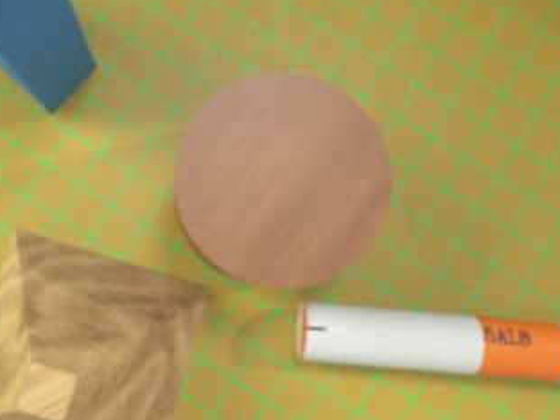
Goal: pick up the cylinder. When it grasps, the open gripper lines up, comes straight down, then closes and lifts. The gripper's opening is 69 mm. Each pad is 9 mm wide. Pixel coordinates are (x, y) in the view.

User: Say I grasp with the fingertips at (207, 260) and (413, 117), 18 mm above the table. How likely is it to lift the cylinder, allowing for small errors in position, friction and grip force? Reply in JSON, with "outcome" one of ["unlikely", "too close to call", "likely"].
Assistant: {"outcome": "too close to call"}
